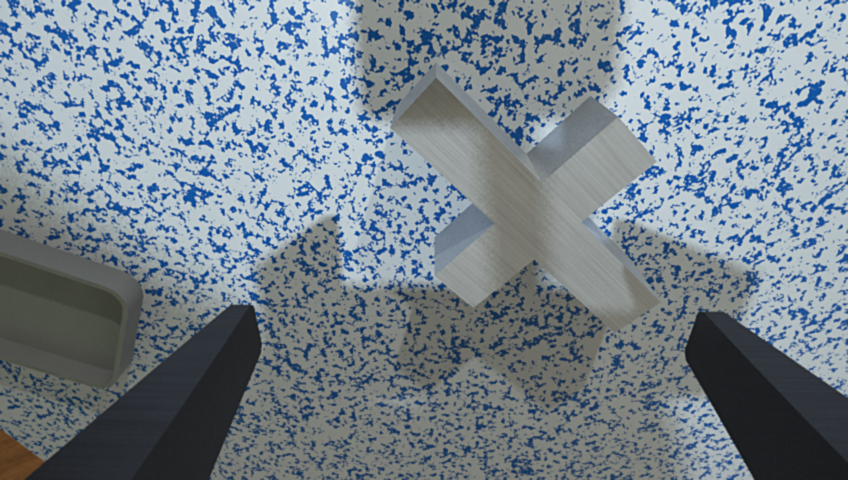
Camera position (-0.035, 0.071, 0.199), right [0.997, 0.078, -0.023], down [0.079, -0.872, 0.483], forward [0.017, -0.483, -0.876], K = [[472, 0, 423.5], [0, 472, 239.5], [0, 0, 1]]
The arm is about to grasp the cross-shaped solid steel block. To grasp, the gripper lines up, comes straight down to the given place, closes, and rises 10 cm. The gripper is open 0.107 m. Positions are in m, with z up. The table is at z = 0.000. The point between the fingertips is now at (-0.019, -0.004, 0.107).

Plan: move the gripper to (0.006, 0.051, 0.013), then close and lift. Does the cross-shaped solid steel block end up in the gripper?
No.

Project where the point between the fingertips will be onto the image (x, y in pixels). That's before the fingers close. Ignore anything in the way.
(543, 51)

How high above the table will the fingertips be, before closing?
0.013 m
